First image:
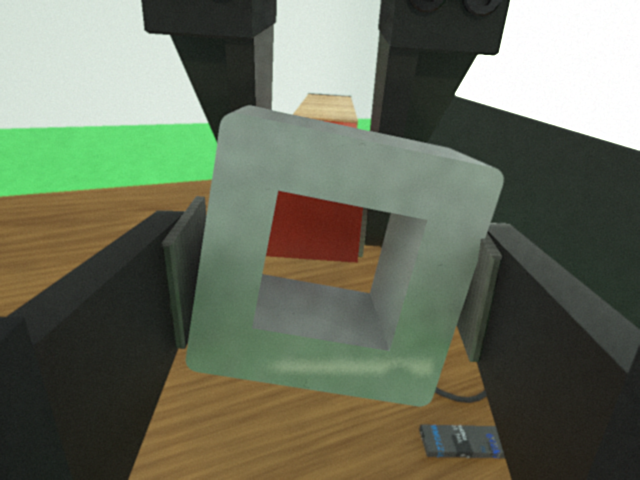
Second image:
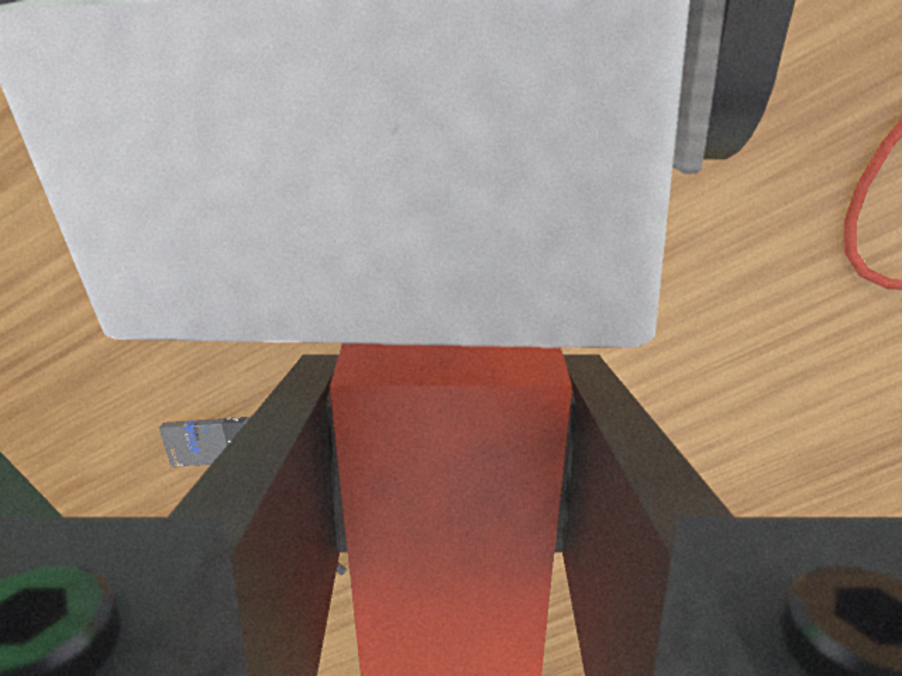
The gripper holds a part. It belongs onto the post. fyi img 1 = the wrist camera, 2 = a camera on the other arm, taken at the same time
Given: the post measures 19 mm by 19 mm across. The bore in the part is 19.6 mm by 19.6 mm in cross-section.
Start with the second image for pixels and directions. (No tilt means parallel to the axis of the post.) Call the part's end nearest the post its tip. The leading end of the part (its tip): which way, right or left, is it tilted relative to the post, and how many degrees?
Right, 4°
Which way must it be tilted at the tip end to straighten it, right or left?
left
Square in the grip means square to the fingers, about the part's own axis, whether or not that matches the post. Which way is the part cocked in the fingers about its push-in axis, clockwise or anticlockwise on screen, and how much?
clockwise, 10°
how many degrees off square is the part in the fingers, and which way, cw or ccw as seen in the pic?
10° cw
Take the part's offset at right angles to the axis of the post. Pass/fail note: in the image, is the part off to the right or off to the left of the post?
Off to the left
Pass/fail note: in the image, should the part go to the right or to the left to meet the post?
To the right
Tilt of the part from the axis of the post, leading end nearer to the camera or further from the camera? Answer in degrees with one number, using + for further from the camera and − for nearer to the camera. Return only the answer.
3
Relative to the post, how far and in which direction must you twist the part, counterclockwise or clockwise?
Twist it 9° counterclockwise.
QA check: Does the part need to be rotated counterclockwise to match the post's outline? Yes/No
Yes
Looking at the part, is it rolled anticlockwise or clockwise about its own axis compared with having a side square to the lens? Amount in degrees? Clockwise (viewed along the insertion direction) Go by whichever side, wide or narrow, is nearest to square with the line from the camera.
14 degrees clockwise
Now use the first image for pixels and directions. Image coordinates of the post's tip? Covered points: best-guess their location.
(312, 213)
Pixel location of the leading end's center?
(328, 232)
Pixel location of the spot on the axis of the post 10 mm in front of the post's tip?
(309, 231)
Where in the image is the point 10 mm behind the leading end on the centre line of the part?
(332, 251)
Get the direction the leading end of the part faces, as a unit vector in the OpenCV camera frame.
[-0.04, -0.31, 0.95]
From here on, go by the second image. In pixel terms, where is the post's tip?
(450, 328)
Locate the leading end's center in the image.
(412, 227)
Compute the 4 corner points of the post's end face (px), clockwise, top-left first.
(358, 284), (543, 284), (571, 386), (330, 386)
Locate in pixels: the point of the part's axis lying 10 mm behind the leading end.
(398, 104)
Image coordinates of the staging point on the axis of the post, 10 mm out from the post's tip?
(450, 223)
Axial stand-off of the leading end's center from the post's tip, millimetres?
9.7 mm
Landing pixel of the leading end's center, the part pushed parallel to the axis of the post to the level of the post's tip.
(415, 328)
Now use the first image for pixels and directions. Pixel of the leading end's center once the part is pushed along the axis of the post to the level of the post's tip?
(329, 214)
